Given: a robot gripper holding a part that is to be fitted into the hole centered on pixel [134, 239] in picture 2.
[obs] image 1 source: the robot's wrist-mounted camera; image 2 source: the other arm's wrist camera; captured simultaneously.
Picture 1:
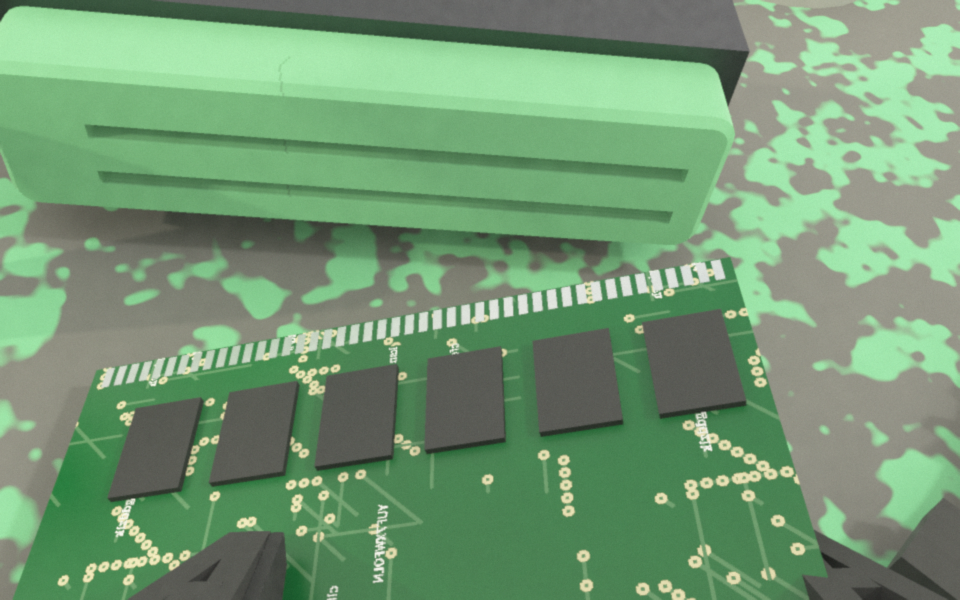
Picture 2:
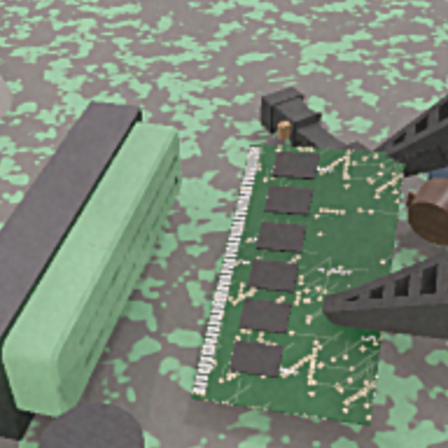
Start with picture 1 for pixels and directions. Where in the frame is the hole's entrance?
[394, 154]
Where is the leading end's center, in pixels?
[396, 319]
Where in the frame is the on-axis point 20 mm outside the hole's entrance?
[387, 247]
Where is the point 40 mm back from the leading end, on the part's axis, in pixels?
[378, 581]
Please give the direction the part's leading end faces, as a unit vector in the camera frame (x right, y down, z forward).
[-0.01, -0.71, 0.70]
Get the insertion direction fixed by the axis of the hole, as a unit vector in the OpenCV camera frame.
[0.00, -0.77, 0.64]
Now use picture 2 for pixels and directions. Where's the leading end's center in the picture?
[223, 261]
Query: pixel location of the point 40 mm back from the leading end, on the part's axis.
[348, 274]
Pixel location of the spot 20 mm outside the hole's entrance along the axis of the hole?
[194, 249]
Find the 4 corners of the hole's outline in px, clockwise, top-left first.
[175, 155], [175, 162], [82, 346], [80, 339]
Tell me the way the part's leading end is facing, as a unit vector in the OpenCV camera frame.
[-0.96, -0.10, 0.27]
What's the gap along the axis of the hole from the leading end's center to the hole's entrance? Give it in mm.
29 mm
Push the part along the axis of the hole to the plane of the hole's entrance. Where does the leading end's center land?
[137, 248]
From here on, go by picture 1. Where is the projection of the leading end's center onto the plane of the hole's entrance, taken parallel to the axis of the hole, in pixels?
[405, 180]
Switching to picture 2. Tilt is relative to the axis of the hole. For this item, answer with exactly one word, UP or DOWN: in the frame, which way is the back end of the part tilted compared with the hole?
UP
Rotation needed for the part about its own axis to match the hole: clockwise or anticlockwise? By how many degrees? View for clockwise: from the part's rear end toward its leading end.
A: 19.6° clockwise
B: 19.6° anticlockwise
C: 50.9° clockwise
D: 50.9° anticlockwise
A
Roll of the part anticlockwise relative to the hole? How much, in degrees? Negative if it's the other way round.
19.6
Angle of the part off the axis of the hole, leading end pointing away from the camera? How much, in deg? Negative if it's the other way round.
3.4
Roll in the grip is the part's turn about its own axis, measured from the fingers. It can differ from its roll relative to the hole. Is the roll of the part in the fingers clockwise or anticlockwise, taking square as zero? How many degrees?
anticlockwise, 13.1°
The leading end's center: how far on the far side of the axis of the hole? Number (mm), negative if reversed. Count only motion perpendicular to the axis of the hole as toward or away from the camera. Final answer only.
5
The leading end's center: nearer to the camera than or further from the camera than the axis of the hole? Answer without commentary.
further
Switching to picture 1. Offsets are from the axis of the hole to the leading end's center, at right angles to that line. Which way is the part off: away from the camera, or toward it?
away
